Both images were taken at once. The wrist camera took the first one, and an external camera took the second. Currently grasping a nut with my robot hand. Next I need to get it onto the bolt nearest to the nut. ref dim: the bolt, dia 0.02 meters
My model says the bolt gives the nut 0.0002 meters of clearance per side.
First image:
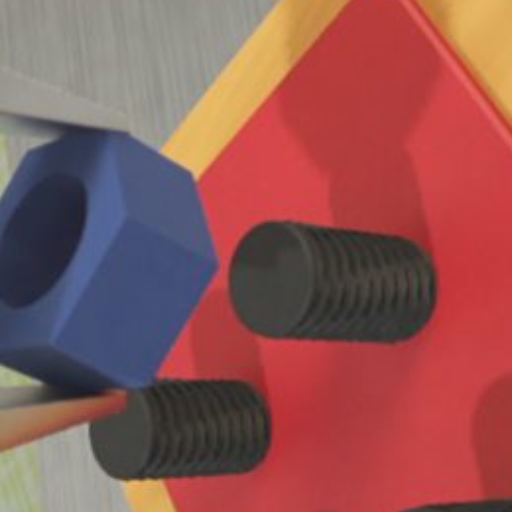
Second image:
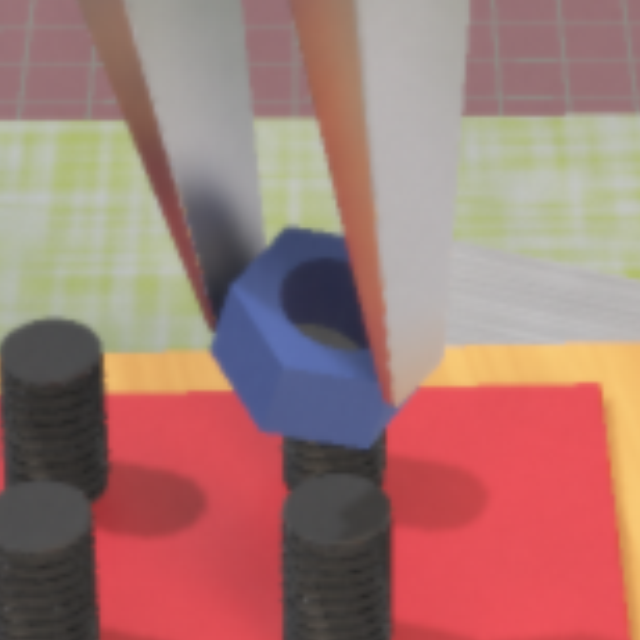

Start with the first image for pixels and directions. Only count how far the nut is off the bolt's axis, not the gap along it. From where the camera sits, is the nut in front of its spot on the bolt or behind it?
in front
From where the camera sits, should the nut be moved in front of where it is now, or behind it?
behind
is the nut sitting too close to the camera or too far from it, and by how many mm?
too close to the camera, 2.3 mm
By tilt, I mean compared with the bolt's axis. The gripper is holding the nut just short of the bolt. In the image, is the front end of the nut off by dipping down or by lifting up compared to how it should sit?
down
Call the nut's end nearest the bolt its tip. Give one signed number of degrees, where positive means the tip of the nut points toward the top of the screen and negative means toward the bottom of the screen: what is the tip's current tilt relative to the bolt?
-18
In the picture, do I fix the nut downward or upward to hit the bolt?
Fix it upward in the picture.
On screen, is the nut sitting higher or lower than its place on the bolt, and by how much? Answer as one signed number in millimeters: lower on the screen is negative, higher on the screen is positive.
-2.7 mm
